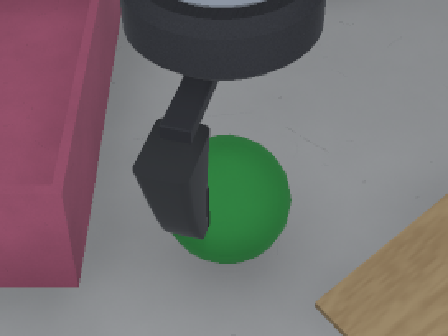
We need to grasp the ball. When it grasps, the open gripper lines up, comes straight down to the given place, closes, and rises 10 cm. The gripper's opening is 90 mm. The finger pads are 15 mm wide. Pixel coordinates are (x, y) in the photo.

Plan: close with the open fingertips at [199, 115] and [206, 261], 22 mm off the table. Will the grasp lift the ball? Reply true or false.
true
